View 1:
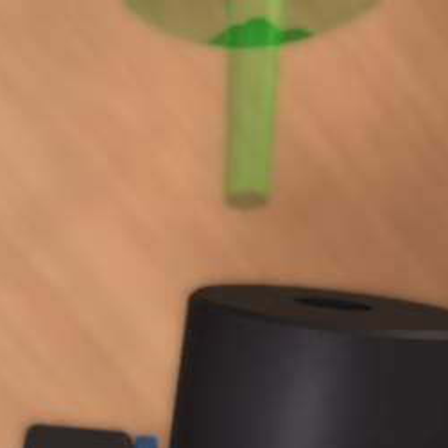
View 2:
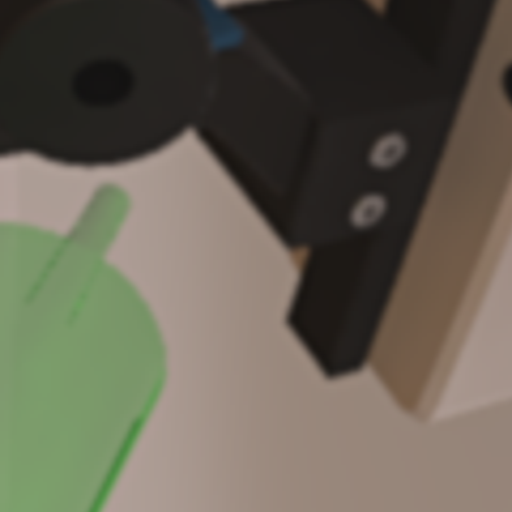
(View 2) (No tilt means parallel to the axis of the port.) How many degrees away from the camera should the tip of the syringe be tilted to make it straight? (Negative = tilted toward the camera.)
-10°
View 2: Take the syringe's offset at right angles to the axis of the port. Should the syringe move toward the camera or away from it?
toward
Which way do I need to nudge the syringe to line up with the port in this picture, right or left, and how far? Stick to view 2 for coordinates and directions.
Right, 1 mm
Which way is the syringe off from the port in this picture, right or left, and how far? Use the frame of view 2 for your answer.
Left, 1 mm
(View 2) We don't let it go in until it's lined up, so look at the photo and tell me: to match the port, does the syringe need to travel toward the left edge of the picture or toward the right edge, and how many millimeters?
Toward the right edge, 1 mm
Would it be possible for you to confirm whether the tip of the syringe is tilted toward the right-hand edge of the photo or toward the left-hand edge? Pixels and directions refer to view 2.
It is tilted toward the right-hand edge.
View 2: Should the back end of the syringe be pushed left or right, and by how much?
Right, 26°
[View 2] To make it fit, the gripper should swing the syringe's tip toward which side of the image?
Left
